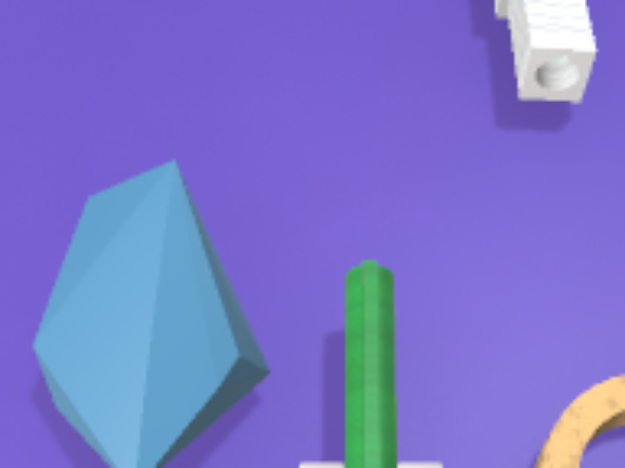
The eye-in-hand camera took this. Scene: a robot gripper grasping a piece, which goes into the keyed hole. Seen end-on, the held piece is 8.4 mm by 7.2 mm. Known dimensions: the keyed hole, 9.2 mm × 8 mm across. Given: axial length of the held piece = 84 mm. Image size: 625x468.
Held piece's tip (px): [369, 276]
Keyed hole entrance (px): [557, 75]
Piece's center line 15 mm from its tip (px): [370, 367]
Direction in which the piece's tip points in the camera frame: [0.00, -0.94, 0.33]
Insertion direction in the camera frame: [0.00, -0.94, 0.33]
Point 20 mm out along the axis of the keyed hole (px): [571, 161]
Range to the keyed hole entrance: 17.1 cm
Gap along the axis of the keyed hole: 45 mm
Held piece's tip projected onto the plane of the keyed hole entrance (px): [368, 62]
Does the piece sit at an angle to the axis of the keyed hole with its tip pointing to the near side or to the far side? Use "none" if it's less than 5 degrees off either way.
none
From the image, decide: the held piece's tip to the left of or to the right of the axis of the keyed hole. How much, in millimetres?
33 mm left
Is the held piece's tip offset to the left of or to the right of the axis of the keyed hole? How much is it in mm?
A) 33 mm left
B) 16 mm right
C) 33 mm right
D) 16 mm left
A
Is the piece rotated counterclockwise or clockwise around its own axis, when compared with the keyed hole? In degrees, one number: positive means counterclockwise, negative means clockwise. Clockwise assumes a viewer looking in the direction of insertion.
1
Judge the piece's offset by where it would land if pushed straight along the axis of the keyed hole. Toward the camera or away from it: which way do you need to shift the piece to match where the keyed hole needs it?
Away
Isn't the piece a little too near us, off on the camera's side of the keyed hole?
Yes
